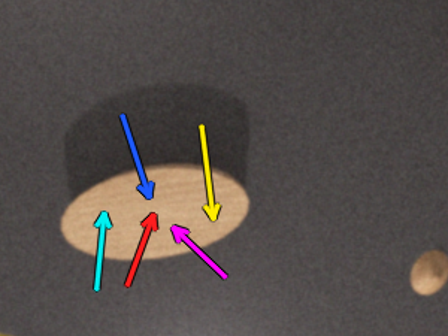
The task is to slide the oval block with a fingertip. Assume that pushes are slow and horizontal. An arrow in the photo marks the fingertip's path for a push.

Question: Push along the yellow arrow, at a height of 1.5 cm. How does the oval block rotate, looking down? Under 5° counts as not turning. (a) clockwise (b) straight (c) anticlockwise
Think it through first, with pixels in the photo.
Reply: The push goes from (201, 126) to (213, 218).
In the photo, it goes mostly down.
The center of mass is at (153, 210).
The push's line passes right of the center of mass.
Pushing down, right of the center of mass, turns it clockwise.
Answer: a
